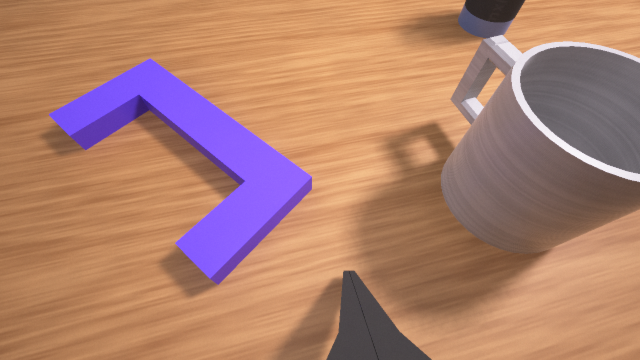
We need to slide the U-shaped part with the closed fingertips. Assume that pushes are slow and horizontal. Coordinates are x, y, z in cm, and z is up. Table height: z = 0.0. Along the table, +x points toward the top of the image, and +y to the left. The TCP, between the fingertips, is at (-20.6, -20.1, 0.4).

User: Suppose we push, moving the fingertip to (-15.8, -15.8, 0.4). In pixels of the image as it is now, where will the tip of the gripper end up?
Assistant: (274, 192)

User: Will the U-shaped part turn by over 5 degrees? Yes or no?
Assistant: No
